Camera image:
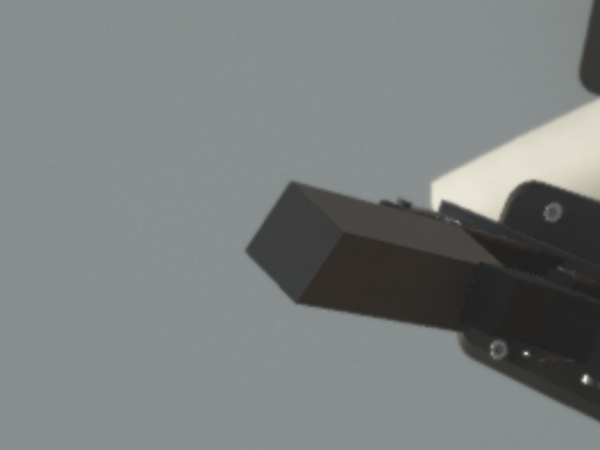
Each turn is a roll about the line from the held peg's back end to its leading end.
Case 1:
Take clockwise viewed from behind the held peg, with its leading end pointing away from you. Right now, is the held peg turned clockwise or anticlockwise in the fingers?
Anticlockwise
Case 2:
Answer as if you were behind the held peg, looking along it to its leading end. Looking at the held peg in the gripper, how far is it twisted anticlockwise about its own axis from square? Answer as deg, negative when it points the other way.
16
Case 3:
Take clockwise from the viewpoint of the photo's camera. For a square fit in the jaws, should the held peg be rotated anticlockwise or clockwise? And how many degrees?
16 degrees anticlockwise
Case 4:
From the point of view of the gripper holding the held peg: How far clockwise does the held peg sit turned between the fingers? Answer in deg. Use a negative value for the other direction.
-16
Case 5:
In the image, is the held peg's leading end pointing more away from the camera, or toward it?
Toward
